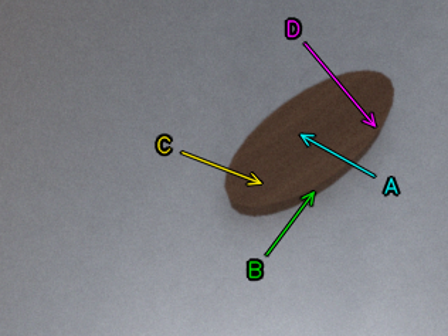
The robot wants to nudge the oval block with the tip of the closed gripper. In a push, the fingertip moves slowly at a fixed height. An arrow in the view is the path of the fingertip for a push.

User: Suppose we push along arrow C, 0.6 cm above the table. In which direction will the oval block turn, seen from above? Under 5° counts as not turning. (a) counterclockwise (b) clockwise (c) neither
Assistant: a

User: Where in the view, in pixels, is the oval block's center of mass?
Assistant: (308, 145)

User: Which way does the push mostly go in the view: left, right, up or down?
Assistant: right

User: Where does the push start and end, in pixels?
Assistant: From (181, 152) to (260, 183)
